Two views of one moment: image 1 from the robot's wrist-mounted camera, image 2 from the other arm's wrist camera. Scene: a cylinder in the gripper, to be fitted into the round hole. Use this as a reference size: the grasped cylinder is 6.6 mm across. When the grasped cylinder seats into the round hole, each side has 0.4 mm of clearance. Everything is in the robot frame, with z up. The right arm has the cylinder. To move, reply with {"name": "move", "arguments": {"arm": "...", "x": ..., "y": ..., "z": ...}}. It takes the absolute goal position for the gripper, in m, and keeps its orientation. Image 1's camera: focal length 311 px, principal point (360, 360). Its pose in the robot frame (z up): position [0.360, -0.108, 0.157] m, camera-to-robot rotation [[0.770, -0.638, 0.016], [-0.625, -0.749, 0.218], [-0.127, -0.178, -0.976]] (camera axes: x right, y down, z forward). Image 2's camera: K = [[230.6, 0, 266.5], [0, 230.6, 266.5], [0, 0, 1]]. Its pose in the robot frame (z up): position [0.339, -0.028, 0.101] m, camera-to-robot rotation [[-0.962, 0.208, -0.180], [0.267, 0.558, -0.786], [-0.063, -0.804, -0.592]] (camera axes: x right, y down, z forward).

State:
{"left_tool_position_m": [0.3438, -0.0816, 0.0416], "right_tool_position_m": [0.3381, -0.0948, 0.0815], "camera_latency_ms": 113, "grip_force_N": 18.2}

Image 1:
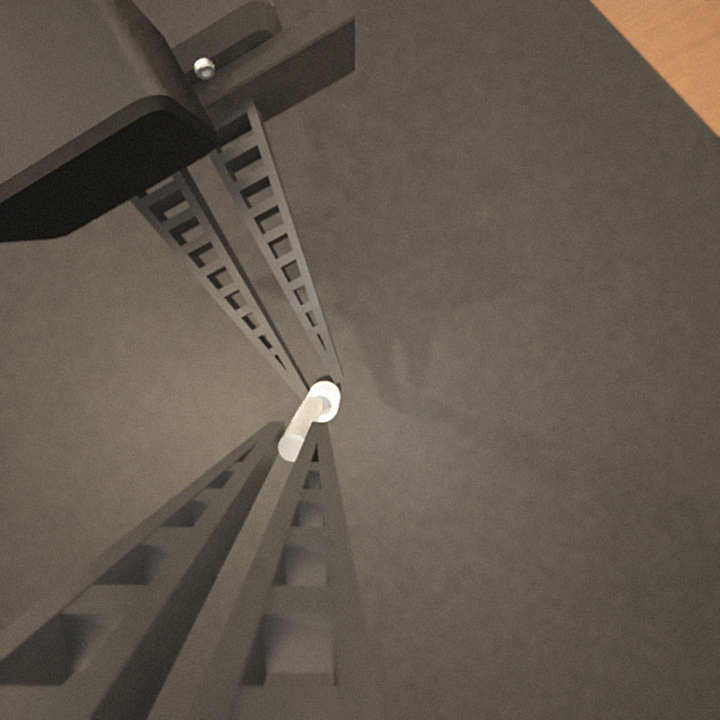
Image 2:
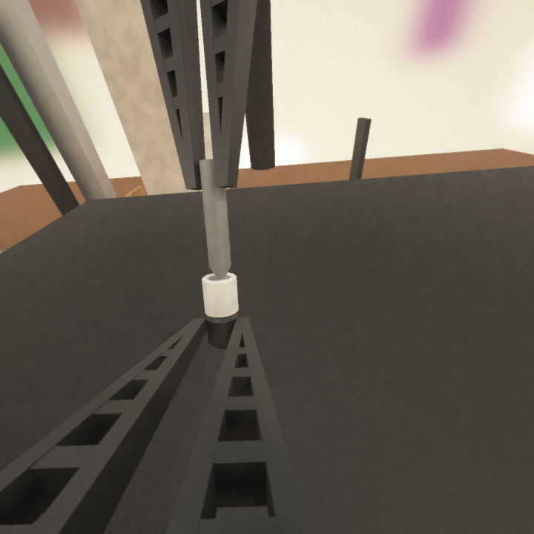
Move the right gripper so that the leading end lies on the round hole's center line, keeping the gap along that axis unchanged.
{"name": "move", "arguments": {"arm": "right", "x": 0.3386, "y": -0.0971, "z": 0.0807}}
